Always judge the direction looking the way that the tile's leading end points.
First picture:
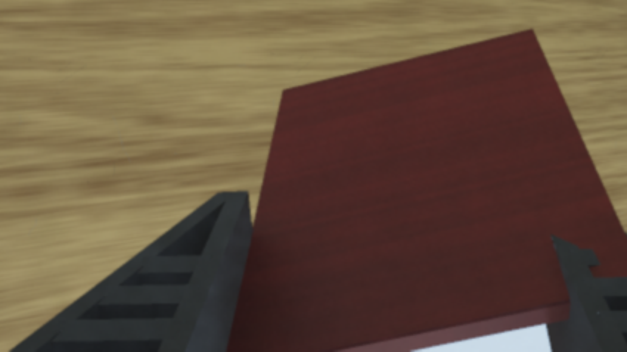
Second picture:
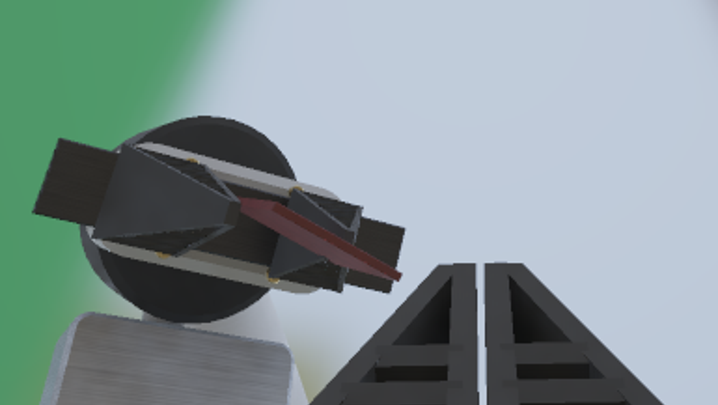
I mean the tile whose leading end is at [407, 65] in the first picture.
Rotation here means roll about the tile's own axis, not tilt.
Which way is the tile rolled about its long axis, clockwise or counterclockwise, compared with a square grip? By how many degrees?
14° counterclockwise

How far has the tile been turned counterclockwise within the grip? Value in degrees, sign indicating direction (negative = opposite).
14
